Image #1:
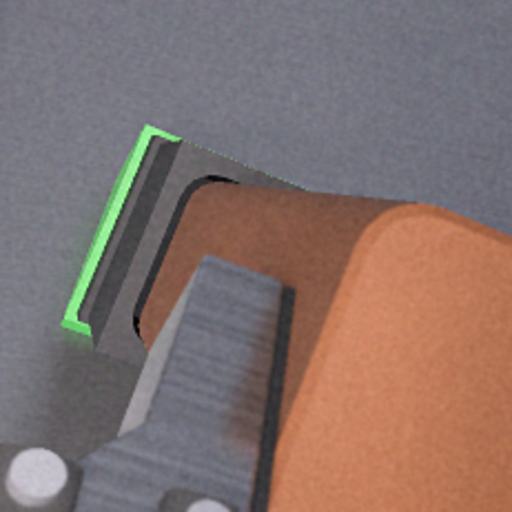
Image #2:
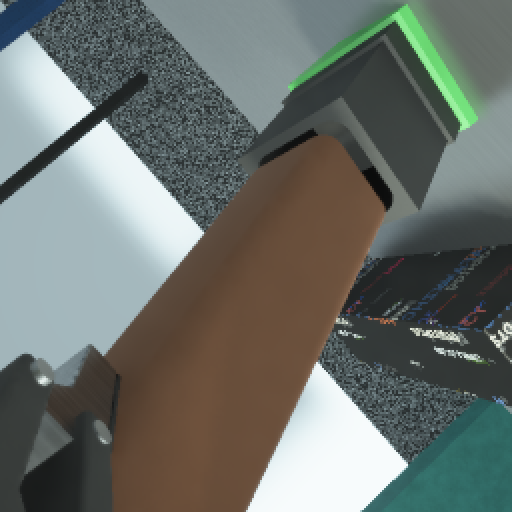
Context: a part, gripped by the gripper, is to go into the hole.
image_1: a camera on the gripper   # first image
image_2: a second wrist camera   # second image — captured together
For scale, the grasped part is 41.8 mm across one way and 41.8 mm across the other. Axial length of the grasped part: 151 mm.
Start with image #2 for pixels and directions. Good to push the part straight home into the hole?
Yes. It's lined up and straight, so push it straight in.
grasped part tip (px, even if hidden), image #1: x=248, y=288
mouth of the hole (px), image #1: x=243, y=282
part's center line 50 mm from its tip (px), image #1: x=292, y=316
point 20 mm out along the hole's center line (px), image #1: x=258, y=291
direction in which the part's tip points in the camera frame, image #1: [-0.32, 0.01, 0.95]
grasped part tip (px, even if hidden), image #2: x=316, y=194
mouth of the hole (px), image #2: x=322, y=183
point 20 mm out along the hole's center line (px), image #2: x=305, y=210
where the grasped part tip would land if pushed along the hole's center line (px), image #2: x=323, y=183
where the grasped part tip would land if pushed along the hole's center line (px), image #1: x=242, y=284

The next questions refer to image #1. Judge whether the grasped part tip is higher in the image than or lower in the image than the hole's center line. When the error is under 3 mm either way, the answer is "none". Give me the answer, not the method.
none
